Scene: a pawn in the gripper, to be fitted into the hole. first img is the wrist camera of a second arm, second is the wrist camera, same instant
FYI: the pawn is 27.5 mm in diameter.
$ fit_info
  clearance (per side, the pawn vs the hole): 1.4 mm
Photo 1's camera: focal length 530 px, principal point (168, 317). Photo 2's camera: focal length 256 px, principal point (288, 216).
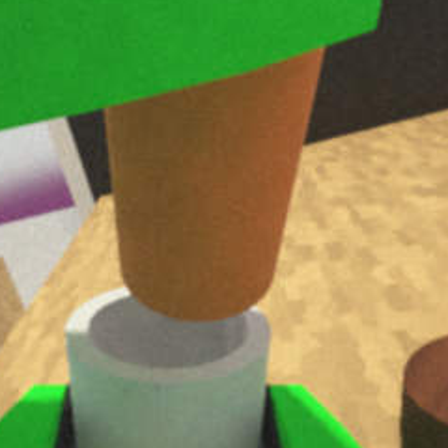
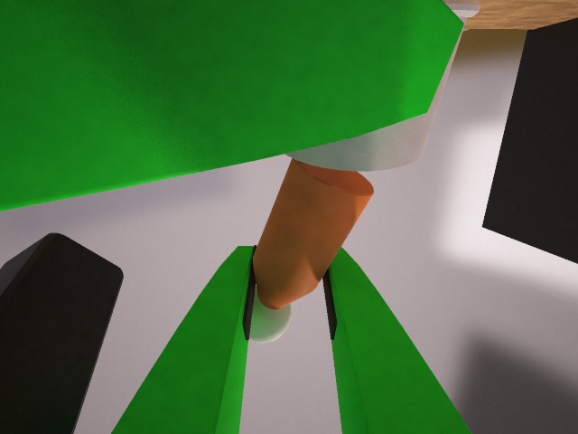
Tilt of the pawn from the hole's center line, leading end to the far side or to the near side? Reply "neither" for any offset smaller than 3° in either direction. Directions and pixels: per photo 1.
far side
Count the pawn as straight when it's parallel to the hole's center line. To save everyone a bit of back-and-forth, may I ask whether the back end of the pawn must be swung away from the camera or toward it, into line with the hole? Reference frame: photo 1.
Away
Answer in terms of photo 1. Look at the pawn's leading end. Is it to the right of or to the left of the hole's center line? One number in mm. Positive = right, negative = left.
5
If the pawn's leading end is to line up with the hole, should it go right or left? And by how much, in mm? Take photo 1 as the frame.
5 mm left
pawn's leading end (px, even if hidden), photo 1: (196, 264)
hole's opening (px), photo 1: (168, 324)
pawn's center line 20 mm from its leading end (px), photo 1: (202, 168)
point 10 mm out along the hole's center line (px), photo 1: (168, 275)
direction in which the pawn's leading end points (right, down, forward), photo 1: [0.00, 0.65, 0.76]
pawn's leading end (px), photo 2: (334, 170)
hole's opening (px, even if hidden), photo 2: (346, 138)
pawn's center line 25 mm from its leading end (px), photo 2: (303, 232)
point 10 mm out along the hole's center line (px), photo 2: (341, 172)
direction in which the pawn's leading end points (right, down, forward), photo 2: [0.35, -0.80, -0.49]
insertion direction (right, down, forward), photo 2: [-0.01, -0.80, -0.60]
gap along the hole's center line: 12 mm
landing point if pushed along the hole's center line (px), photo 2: (338, 132)
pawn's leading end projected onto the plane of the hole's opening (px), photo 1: (195, 324)
